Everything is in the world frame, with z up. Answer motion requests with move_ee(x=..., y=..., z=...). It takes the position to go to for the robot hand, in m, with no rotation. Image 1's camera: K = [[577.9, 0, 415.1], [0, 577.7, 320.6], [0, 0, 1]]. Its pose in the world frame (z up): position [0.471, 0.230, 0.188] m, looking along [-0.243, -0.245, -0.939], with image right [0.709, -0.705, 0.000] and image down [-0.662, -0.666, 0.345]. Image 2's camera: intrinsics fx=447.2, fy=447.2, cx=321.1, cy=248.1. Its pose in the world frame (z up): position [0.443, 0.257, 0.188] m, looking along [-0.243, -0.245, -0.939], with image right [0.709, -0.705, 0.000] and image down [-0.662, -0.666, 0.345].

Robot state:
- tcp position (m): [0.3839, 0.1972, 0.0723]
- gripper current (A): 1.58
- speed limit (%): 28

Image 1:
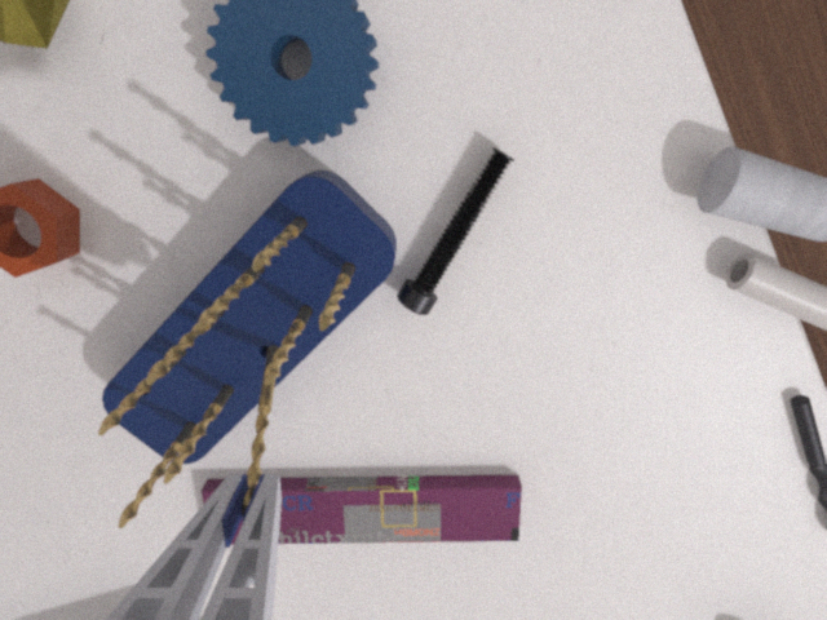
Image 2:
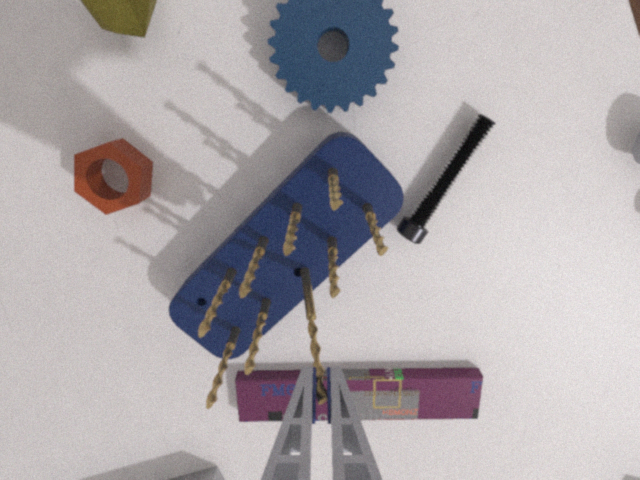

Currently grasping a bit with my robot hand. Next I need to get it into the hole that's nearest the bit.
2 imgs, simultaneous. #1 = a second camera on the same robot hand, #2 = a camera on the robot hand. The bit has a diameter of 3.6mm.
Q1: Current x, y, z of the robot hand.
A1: [0.3839, 0.1972, 0.0723]
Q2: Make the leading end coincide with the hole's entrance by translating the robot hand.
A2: move_ee(x=0.3811, y=0.1983, z=0.0718)
